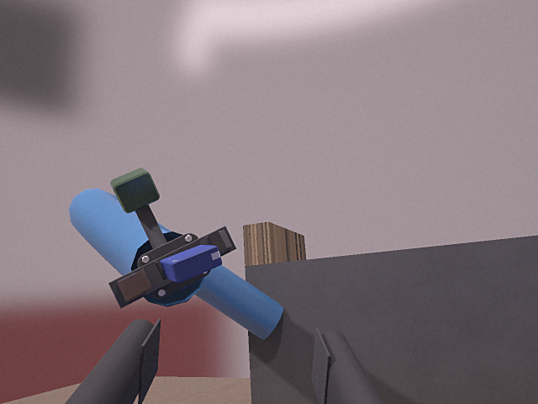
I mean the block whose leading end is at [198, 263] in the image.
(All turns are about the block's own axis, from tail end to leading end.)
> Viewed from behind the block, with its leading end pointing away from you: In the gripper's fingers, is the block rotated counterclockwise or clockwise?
counterclockwise
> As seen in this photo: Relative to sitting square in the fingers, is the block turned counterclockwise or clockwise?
clockwise
